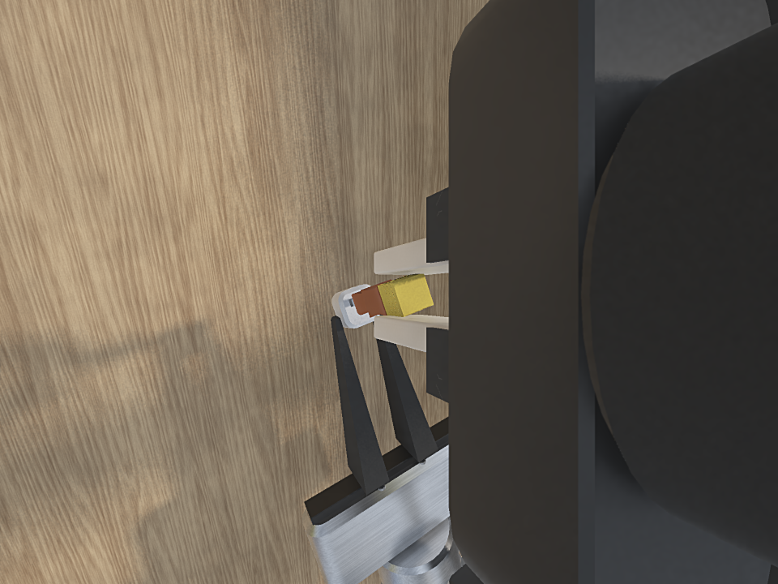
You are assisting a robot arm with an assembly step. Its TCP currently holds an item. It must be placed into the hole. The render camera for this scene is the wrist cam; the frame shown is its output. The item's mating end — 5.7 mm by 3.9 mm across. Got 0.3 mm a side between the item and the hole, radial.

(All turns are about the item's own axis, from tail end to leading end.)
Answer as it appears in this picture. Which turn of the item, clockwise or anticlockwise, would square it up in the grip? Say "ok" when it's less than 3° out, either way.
clockwise
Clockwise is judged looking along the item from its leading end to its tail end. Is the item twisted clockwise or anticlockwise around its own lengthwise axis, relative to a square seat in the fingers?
clockwise
